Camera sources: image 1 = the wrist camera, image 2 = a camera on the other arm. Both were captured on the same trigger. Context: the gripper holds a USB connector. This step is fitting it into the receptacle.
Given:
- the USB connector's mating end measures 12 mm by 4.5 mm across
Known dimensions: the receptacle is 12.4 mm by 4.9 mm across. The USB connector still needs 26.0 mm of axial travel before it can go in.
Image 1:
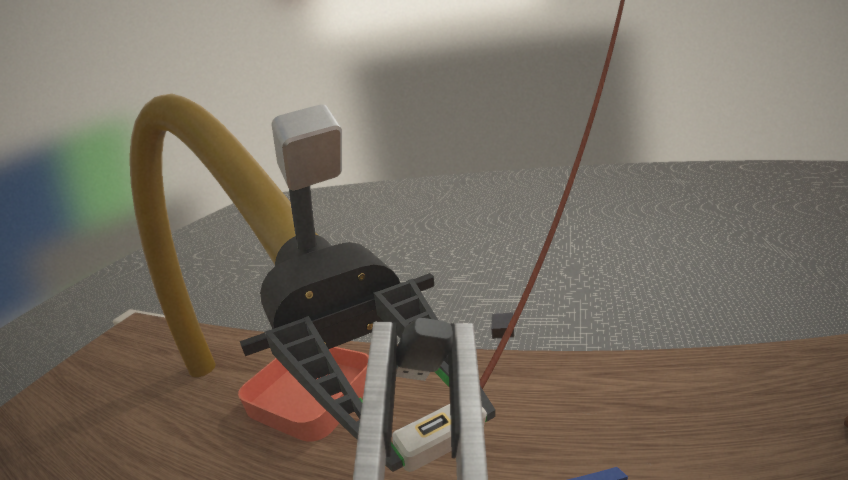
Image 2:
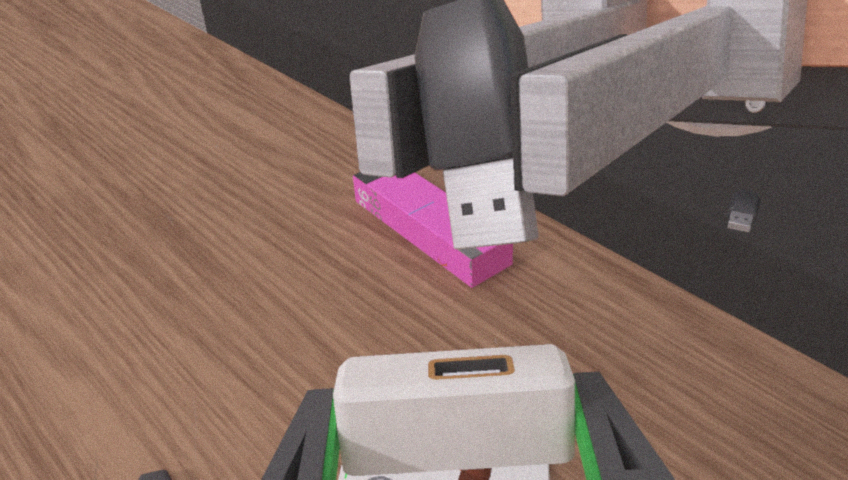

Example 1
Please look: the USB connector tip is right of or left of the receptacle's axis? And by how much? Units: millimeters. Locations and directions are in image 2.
4.9 mm right
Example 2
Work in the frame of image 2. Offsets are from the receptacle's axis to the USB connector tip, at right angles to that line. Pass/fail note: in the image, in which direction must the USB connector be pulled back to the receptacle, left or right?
Left
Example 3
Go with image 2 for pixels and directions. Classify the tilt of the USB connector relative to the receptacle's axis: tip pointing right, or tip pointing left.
Right
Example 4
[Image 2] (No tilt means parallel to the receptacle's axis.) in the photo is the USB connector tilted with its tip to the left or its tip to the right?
right
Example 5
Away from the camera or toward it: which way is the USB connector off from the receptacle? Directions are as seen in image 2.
toward
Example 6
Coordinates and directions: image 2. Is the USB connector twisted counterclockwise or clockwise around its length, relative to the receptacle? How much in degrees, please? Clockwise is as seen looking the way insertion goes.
32.2° clockwise
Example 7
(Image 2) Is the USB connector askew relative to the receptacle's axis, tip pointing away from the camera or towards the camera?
Towards
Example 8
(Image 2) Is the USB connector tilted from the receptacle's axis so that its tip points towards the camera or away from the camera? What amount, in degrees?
17.7° towards
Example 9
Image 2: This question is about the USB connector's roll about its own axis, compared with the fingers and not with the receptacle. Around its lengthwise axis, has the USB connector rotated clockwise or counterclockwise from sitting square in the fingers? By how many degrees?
1.5° clockwise
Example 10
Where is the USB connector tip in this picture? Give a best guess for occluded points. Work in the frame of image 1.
[409, 373]
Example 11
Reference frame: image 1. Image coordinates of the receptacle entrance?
[433, 424]
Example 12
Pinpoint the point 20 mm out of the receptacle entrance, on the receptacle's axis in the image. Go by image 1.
[434, 397]
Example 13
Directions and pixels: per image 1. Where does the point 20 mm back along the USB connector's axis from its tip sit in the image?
[422, 349]
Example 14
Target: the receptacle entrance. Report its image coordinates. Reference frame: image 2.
[470, 367]
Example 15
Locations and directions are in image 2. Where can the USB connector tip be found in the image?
[496, 244]
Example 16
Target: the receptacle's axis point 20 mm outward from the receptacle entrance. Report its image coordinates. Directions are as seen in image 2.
[464, 257]
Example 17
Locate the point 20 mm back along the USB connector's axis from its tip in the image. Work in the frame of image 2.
[476, 107]
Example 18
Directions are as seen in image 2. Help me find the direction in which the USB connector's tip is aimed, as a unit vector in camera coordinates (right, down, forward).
[0.14, 0.99, 0.03]
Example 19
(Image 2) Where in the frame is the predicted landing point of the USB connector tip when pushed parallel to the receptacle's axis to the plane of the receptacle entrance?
[502, 399]
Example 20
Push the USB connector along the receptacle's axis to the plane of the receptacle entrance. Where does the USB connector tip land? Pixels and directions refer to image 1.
[410, 410]
